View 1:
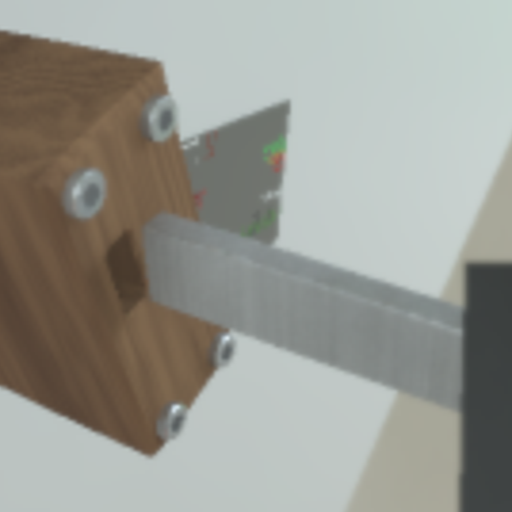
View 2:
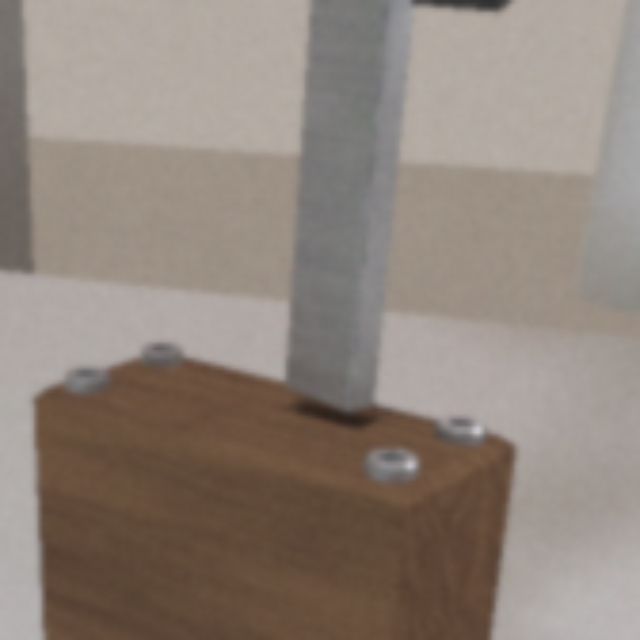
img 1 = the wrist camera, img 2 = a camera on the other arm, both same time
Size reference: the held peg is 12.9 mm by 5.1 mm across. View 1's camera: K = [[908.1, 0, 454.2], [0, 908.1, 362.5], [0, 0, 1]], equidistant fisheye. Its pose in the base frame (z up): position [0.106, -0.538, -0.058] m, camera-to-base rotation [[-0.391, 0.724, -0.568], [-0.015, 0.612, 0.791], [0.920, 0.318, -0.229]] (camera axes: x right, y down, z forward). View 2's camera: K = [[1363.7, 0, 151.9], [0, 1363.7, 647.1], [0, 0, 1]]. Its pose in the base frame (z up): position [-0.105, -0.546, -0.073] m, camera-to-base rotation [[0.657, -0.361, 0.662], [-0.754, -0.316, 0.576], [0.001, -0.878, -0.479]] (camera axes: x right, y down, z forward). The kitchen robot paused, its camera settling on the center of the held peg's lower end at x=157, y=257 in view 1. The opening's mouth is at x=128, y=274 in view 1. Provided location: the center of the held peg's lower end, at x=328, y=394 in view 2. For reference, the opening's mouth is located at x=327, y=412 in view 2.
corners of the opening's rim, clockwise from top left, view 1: x=128, y=229, x=149, y=292, x=129, y=317, x=106, y=254
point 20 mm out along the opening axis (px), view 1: x=243, y=315
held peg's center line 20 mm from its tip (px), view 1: x=275, y=297
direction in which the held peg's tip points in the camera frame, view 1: [-0.92, -0.31, 0.24]
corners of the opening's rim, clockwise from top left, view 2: x=276, y=406, x=299, y=397, x=379, y=418, x=357, y=428
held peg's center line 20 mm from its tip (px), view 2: x=341, y=240
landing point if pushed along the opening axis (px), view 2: x=327, y=421
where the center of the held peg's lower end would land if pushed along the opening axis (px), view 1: x=137, y=250

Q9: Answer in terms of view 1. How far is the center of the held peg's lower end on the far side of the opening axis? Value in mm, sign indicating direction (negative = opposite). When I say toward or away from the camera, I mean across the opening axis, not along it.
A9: 0.1

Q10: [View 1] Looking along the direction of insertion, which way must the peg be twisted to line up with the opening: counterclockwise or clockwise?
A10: counterclockwise

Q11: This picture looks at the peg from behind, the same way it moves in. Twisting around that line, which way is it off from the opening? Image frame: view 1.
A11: Clockwise.

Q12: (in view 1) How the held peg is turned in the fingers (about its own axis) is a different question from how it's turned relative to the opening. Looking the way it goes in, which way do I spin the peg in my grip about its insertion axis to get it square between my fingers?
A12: Counterclockwise

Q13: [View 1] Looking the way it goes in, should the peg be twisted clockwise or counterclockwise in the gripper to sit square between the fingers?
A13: It should be twisted counterclockwise in the gripper.
